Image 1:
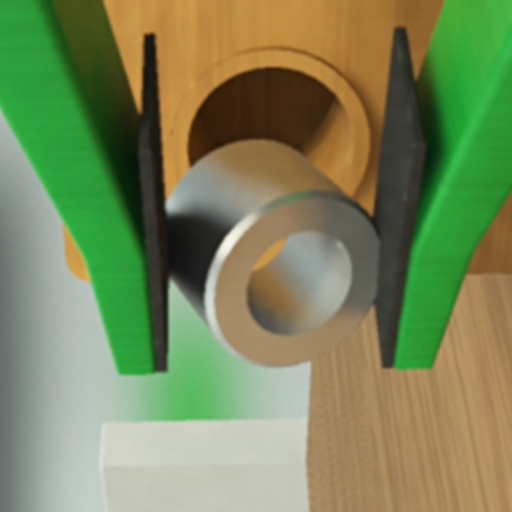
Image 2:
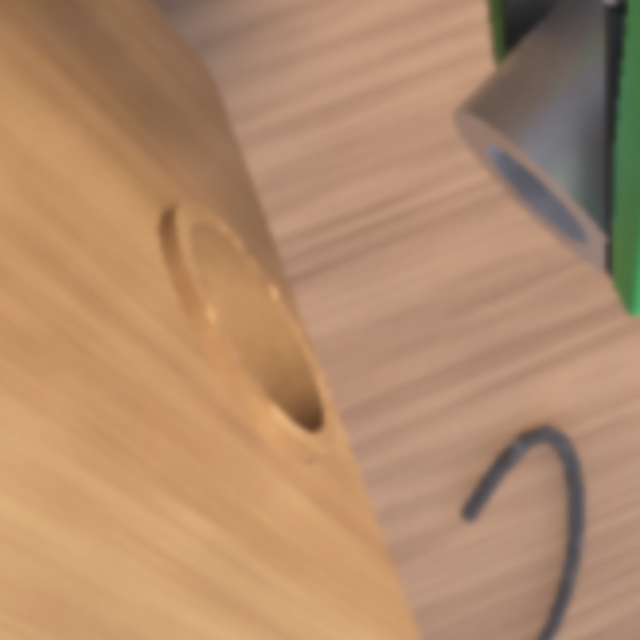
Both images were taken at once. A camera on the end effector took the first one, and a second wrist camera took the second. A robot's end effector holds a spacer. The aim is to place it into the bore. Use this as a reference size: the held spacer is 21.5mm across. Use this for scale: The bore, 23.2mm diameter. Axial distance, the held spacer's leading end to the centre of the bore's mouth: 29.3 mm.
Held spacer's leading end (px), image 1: (243, 226)
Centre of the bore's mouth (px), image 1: (270, 148)
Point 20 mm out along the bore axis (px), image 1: (277, 208)
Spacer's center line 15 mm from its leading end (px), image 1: (296, 281)
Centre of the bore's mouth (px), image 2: (259, 326)
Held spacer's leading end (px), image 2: (537, 195)
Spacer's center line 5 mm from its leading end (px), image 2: (574, 156)
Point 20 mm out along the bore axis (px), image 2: (441, 222)
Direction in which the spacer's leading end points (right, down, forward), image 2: [-0.68, 0.71, -0.15]
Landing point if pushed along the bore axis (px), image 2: (260, 351)
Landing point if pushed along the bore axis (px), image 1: (238, 134)

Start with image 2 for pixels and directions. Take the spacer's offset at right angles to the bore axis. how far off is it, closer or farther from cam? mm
closer, 4.4 mm

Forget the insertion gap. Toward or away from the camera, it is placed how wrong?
Too much toward the camera

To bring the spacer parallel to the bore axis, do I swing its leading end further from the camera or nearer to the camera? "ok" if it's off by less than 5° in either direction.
Further

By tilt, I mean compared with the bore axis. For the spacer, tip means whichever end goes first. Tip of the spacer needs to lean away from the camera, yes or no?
Yes

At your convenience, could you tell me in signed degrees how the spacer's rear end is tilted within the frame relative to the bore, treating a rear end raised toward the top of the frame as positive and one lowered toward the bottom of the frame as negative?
+16°

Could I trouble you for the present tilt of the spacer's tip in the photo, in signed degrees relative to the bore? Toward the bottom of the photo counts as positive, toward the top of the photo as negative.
+16°

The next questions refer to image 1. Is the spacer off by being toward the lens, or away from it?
Toward the lens, 2.4 mm.
